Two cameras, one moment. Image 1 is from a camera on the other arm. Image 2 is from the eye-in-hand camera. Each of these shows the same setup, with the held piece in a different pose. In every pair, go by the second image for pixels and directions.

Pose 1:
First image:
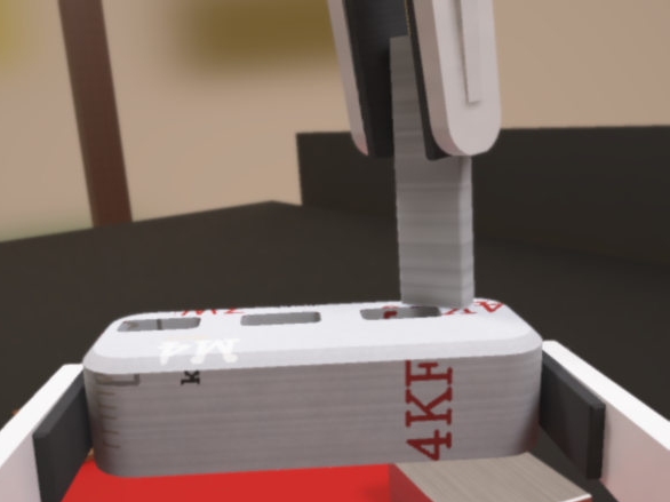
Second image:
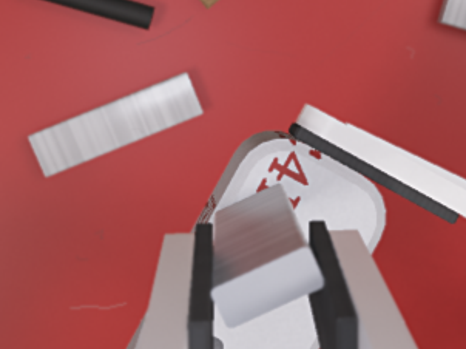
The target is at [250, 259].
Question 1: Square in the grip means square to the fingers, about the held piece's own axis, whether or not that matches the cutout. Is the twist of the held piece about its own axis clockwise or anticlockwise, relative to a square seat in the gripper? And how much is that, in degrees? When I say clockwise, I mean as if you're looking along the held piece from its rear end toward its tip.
anticlockwise, 24°
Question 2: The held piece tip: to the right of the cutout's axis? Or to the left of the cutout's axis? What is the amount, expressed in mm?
right, 0.5 mm
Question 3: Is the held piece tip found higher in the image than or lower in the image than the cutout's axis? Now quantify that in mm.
higher, 8.1 mm
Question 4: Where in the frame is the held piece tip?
[253, 211]
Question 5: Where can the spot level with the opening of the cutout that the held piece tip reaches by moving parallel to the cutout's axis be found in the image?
[253, 211]
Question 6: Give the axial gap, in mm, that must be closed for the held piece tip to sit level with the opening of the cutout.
0.4 mm

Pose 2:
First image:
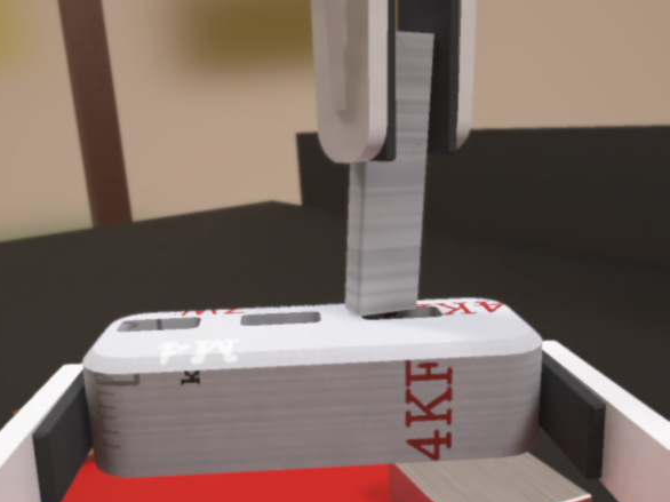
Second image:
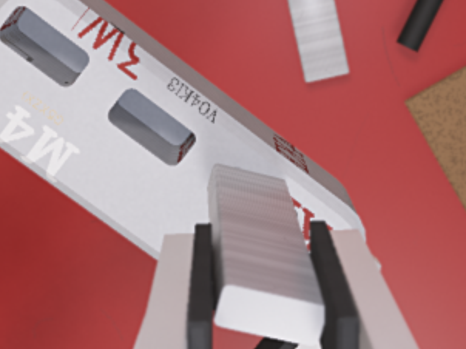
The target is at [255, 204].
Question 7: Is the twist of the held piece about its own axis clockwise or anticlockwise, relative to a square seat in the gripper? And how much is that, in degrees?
clockwise, 16°
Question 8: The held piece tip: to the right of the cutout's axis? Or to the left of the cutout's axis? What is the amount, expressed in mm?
left, 1.0 mm
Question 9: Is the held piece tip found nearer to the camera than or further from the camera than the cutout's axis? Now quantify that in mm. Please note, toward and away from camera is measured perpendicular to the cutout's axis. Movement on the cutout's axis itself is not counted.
nearer, 3.5 mm
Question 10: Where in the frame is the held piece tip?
[246, 185]
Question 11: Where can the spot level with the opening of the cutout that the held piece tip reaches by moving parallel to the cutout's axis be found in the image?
[246, 184]
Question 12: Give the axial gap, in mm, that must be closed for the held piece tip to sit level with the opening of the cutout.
0.5 mm

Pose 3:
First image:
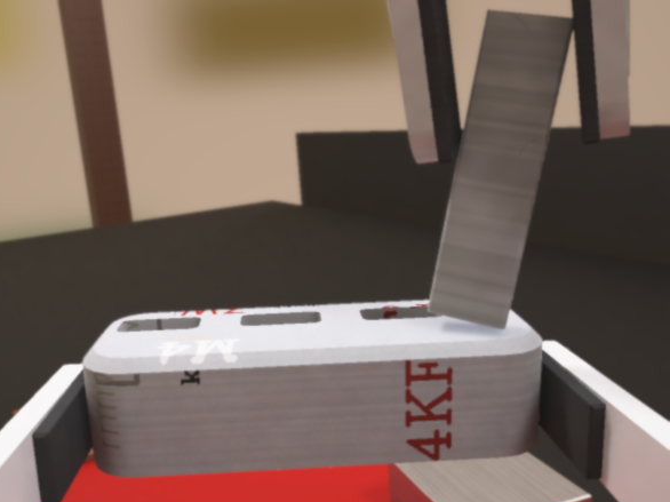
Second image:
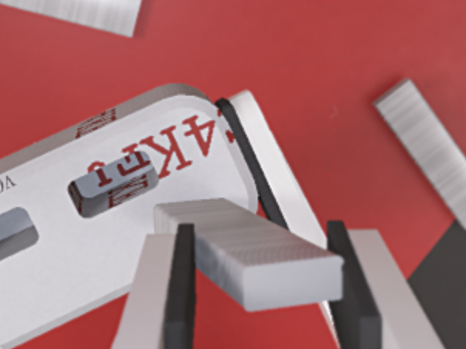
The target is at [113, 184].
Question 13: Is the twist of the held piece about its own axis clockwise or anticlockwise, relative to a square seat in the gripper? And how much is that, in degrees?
anticlockwise, 1°
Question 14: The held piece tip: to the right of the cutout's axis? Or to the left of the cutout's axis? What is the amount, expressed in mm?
right, 12.3 mm
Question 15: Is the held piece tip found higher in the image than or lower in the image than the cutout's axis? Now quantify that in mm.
lower, 5.3 mm
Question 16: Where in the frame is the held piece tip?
[191, 216]
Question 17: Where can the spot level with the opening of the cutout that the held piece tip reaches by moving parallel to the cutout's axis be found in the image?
[190, 213]
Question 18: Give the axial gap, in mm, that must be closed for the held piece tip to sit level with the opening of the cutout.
1.8 mm

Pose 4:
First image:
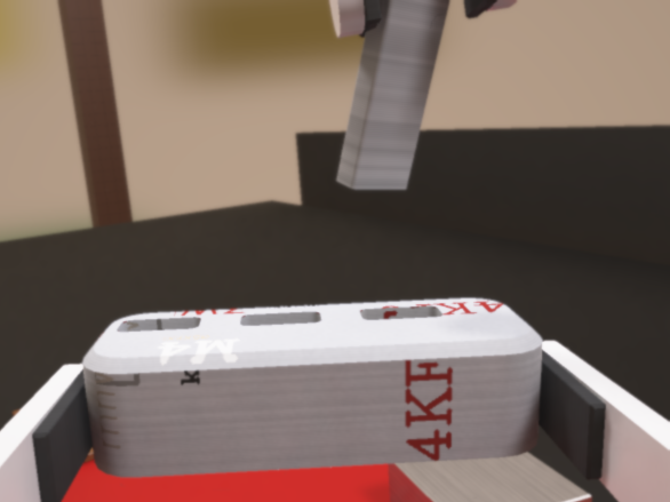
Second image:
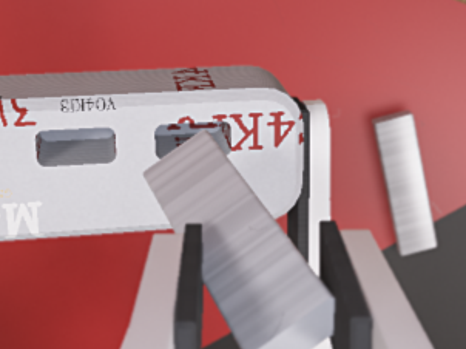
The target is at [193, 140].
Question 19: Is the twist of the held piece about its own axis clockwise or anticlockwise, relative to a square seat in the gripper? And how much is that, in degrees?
anticlockwise, 29°
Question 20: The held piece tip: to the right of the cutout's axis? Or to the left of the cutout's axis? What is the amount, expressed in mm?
left, 3.0 mm
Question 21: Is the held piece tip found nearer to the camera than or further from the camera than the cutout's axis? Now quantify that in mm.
nearer, 5.1 mm
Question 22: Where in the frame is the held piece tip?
[181, 161]
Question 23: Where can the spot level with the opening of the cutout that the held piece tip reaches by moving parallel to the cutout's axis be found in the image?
[169, 120]
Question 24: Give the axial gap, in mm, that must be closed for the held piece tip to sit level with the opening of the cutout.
22.3 mm
